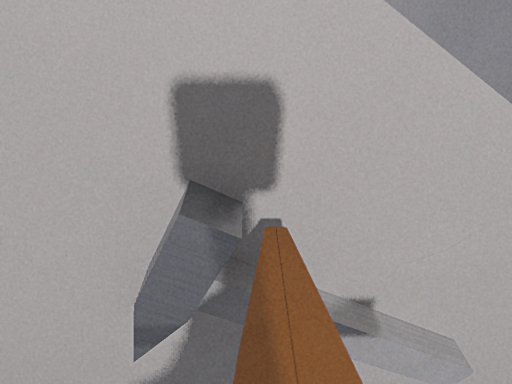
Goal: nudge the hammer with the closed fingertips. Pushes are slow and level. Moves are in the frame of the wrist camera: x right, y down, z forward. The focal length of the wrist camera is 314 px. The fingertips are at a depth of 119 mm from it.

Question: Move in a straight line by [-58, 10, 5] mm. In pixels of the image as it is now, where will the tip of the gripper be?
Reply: [128, 255]

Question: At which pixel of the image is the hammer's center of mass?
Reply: [199, 277]

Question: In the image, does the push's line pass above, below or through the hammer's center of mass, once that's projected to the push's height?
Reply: Above it

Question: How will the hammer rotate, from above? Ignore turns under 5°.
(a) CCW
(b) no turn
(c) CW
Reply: a

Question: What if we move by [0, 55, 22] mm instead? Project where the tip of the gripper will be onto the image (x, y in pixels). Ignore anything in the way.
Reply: [272, 347]

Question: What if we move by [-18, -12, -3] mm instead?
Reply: [226, 202]
